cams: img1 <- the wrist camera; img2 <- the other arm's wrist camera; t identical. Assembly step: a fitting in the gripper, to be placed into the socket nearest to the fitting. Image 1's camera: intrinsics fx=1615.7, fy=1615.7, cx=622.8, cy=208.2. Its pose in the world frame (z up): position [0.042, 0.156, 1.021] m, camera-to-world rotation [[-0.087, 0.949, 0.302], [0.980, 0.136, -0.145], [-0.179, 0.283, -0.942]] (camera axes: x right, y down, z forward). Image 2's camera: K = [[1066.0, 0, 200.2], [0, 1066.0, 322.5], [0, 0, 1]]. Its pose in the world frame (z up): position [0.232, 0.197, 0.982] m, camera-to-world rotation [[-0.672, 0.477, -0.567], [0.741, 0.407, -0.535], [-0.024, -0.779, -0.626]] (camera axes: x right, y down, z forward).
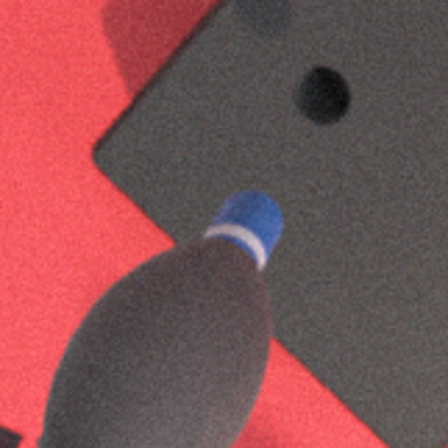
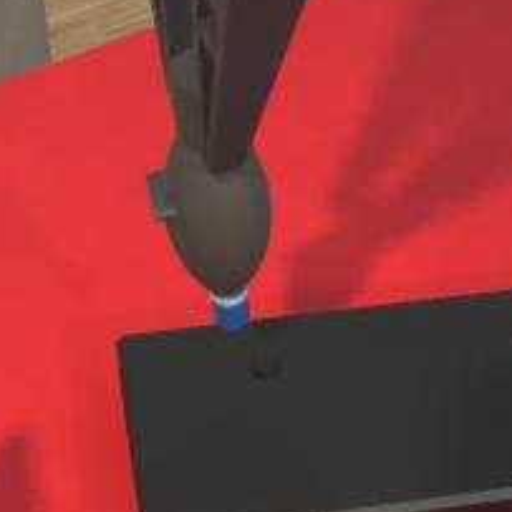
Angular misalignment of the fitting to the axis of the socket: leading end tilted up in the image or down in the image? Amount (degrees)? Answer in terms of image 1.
Up, 14 degrees

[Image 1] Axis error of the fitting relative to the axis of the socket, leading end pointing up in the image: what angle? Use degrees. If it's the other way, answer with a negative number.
14

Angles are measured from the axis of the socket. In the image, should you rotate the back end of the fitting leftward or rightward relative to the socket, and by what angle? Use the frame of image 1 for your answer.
Leftward, 4°

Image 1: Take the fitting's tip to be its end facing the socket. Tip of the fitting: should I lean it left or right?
Right.

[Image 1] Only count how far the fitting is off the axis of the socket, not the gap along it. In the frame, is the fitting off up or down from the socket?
down
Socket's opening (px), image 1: (321, 95)
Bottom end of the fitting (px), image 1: (255, 212)
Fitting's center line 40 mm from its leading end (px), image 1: (136, 420)
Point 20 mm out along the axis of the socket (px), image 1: (260, 132)
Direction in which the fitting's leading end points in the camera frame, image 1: [0.10, -0.51, 0.86]
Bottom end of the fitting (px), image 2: (232, 319)
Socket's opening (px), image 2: (266, 366)
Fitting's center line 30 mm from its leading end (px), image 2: (218, 218)
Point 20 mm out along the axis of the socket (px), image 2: (267, 293)
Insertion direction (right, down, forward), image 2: [0.02, 0.78, 0.63]
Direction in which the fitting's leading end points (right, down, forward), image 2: [0.11, 0.60, 0.79]
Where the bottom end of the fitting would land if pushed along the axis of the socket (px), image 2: (232, 388)
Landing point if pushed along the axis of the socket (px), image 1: (313, 170)

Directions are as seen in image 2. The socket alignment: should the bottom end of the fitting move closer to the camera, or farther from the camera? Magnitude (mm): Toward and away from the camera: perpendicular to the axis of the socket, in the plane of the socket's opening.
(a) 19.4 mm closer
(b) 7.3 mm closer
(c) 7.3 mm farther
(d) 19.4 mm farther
c

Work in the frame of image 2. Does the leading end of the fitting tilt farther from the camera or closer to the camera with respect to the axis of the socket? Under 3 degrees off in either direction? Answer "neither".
Farther

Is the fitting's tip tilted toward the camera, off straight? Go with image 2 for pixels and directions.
No.
